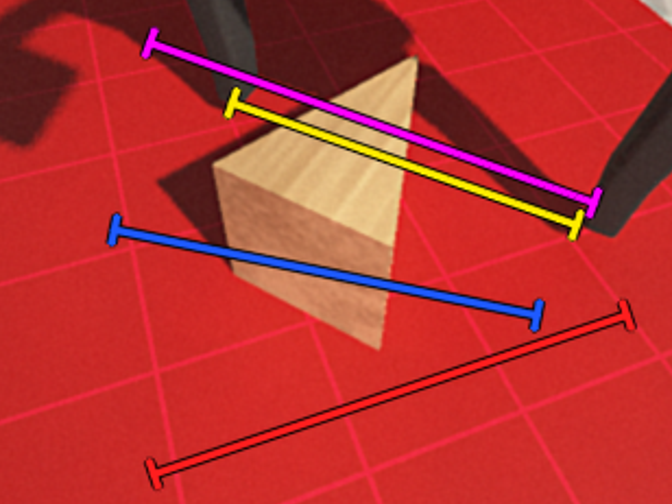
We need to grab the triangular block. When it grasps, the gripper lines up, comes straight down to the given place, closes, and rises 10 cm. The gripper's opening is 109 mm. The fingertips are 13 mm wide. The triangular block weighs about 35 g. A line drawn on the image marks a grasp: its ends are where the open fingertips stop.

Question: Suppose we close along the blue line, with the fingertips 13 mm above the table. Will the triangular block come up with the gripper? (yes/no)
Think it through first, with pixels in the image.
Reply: Open fingertips: [114, 229] and [536, 315]
Way in: clear.
The fingers overlap it by 31 mm from their tips.
Width at the pads: 41 mm
Once gripped, the pads press on it head-on.
Weight: about 35 g
Center of mass: [342, 206], 16 mm horizontally from the middle of where it's gripped
The pads can hold that.
Answer: yes
